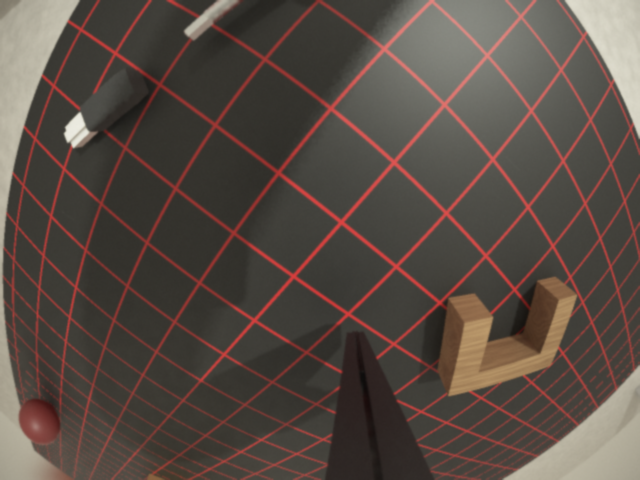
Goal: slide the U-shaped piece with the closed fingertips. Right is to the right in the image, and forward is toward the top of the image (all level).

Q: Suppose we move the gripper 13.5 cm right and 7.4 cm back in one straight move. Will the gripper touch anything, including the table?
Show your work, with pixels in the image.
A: Path of the gripper's tip: [354, 342] to [531, 400]
Height above the table: 1.5 cm to 1.5 cm
After 5.5 cm, a finger hits the U-shaped piece at [455, 370].
Answer: Yes.

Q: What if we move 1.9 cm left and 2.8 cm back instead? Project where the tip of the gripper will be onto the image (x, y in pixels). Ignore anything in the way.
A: [313, 383]
